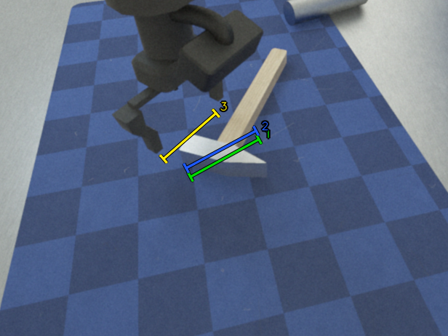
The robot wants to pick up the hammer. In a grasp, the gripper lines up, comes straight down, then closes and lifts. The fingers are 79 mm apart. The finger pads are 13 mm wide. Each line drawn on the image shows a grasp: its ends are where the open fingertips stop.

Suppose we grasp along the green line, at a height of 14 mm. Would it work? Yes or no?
Yes
